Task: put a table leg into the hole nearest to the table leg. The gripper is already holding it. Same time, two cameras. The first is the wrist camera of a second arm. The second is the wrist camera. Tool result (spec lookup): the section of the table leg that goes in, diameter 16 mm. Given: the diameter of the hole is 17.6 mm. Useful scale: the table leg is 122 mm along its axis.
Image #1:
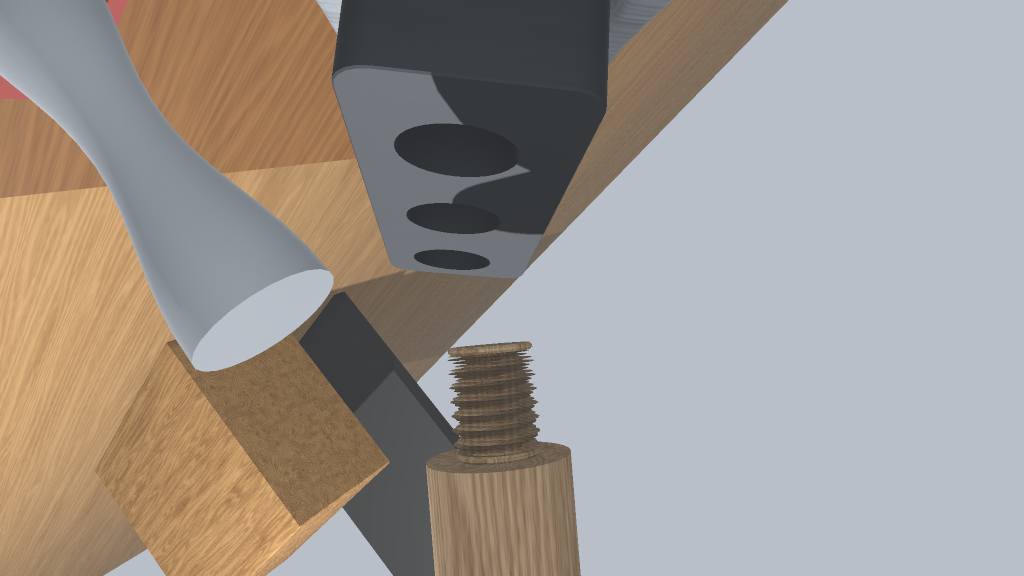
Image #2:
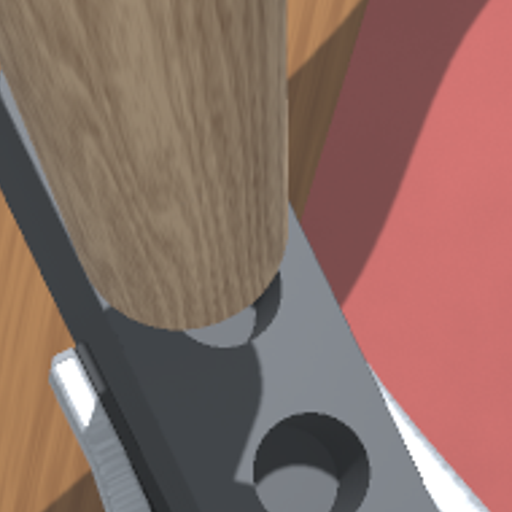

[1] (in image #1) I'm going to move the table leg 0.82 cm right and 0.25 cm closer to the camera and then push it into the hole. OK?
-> No. That move goes the wrong way. Swing the table leg's rear end 8.9° left and 8.8° closer to the camera, pivoting on its tip. Move the table leg 0.82 cm left and 0.25 cm closer to the camera. Then slide it straight in.
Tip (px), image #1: [489, 345]
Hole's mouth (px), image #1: [454, 219]
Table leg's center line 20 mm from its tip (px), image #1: [498, 456]
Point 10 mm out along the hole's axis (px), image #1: [449, 272]
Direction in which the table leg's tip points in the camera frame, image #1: [-0.08, -0.99, 0.06]
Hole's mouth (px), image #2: [223, 287]
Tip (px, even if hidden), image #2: [189, 267]
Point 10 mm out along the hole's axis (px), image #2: [235, 274]
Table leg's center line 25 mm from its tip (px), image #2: [178, 213]
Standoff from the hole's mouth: 2.24 cm
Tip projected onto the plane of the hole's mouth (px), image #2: [165, 296]
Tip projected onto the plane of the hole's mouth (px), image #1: [497, 227]
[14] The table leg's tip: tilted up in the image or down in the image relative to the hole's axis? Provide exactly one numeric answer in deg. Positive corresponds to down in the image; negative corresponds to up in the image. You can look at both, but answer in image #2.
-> 3.6
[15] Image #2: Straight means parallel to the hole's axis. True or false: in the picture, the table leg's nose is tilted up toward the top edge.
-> False
